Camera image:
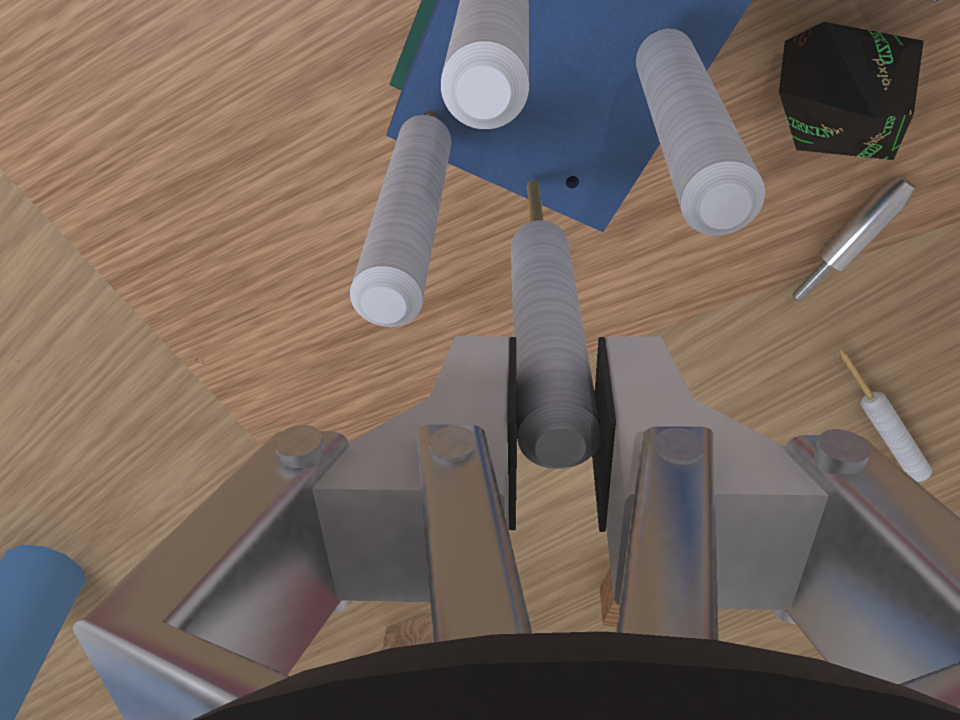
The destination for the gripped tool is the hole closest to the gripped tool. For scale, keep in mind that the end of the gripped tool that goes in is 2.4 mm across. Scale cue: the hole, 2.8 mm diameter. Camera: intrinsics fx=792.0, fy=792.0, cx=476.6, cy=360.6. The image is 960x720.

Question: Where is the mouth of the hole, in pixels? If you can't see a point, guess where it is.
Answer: (572, 182)
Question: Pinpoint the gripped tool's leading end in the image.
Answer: (532, 179)
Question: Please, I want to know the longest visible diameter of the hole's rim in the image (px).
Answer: 14
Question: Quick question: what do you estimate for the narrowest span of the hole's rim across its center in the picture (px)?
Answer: 12
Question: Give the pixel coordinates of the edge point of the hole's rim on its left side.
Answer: (565, 182)
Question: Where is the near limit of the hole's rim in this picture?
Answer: (572, 176)
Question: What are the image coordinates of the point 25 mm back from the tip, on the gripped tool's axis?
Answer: (537, 229)
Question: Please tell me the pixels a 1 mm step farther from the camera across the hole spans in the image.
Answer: 4.5
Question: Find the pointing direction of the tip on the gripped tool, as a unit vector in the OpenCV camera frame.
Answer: [0.02, -0.55, 0.83]
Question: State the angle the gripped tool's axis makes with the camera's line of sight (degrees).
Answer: 21
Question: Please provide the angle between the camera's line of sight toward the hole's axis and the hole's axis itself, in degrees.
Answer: 26
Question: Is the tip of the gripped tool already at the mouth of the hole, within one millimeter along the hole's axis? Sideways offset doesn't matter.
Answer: Yes
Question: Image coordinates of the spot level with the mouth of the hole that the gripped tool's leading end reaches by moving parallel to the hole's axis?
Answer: (532, 178)
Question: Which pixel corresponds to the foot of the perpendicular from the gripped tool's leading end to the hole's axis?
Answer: (572, 182)
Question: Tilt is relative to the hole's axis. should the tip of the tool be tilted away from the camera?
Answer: no
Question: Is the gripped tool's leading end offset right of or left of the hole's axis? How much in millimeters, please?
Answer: 8 mm left
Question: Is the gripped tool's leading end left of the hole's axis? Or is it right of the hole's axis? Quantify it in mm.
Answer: 8 mm left
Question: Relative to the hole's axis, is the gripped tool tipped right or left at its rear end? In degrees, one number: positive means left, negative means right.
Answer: -2
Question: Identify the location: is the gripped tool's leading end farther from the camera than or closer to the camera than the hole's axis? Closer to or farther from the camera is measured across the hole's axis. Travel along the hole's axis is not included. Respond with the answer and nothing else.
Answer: Closer
